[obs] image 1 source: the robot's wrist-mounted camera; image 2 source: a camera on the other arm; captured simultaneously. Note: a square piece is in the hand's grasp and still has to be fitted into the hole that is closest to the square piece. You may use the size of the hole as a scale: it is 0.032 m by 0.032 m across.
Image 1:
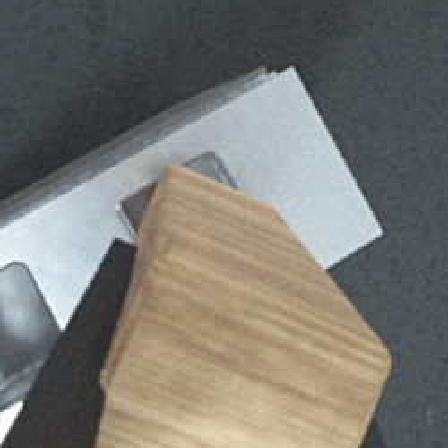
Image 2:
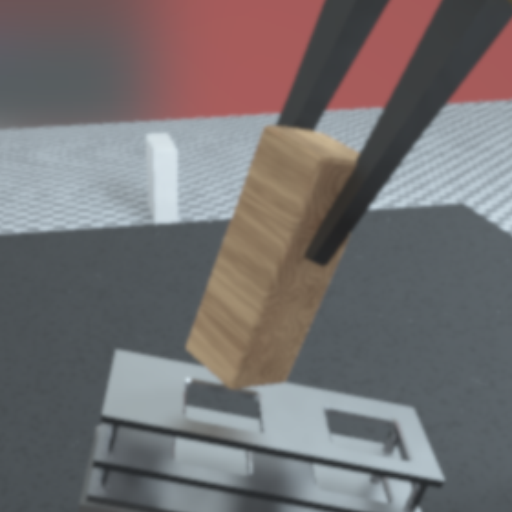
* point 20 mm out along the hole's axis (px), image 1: (200, 242)
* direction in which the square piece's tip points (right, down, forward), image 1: [-0.06, 0.05, 1.00]
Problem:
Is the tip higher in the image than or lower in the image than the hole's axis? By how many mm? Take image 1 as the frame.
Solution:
0.2 mm lower
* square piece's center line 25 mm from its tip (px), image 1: (203, 269)
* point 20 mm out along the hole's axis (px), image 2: (235, 362)
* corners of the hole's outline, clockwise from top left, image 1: (114, 207), (213, 150), (266, 248), (169, 308)
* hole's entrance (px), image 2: (224, 404)
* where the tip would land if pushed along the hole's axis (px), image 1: (192, 228)
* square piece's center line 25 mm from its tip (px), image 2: (256, 311)
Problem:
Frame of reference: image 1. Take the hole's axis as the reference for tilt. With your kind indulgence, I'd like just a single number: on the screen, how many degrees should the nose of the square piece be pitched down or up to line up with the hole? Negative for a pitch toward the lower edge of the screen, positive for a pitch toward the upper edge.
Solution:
-2.4°
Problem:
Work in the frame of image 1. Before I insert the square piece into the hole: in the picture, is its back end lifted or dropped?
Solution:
Dropped
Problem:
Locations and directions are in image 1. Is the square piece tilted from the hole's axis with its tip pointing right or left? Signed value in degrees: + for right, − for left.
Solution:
5.0
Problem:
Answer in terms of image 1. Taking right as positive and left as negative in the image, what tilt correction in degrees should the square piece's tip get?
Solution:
-5.0°
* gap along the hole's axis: 18.1 mm
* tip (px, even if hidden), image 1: (199, 241)
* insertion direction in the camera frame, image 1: [-0.14, 0.09, 0.99]
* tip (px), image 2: (234, 366)
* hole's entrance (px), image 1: (191, 228)
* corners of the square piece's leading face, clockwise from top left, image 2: (186, 349), (239, 345), (283, 383), (229, 389)
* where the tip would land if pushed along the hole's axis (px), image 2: (224, 404)
